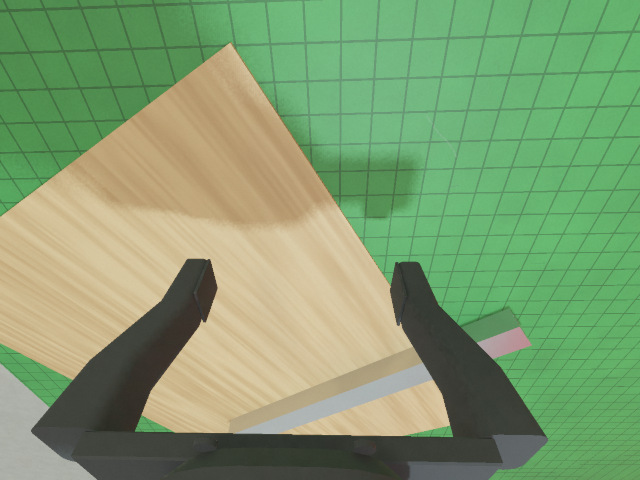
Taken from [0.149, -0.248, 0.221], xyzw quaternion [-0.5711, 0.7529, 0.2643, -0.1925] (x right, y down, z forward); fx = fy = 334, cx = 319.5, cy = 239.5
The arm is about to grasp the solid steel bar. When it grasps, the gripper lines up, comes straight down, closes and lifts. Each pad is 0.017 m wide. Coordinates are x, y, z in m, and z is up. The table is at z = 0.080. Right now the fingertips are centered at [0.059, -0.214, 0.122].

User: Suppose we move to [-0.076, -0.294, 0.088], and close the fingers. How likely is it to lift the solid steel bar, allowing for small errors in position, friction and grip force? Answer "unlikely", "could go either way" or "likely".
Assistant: unlikely
